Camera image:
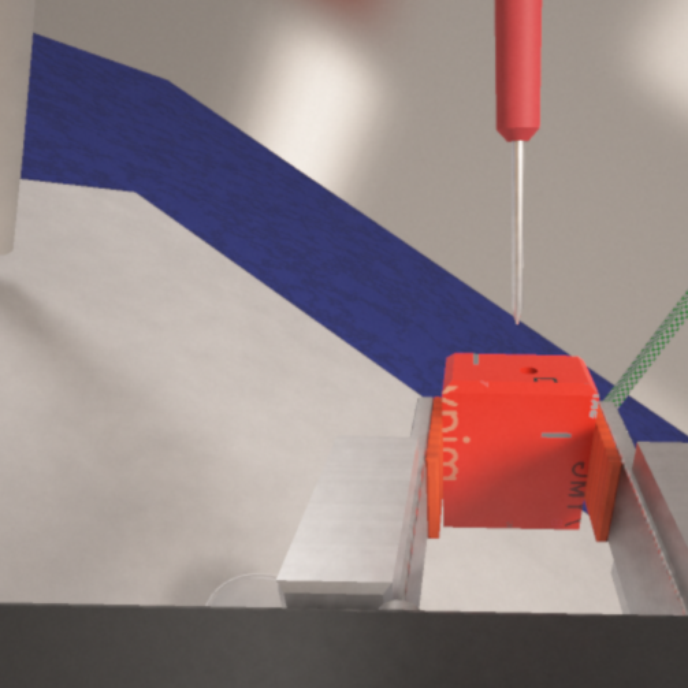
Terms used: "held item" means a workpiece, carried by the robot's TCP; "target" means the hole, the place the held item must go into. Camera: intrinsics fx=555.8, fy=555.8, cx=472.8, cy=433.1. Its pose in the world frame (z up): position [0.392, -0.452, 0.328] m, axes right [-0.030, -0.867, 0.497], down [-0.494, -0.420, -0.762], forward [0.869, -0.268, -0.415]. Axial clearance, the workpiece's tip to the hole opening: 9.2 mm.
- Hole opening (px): [528, 370]
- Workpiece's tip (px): [517, 324]
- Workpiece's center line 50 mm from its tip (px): [518, 17]
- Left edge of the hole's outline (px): [519, 370]
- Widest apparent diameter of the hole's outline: 19 px
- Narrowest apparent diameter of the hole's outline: 7 px
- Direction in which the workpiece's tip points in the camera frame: [0.03, 0.91, 0.42]
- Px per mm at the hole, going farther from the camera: 1.9
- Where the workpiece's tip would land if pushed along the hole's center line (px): [514, 367]
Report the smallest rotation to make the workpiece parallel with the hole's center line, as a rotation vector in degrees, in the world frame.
[3, -4, 2]
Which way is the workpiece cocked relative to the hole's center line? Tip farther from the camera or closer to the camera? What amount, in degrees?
Closer, 5°
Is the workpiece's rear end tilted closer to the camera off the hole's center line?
No
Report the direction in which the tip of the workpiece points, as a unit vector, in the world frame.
[-0.09, -0.52, -0.85]
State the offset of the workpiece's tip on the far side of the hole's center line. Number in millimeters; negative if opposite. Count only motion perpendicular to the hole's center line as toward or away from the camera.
+1
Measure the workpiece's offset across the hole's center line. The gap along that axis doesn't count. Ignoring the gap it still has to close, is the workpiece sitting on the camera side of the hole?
No
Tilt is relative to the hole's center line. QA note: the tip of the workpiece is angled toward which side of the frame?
Right
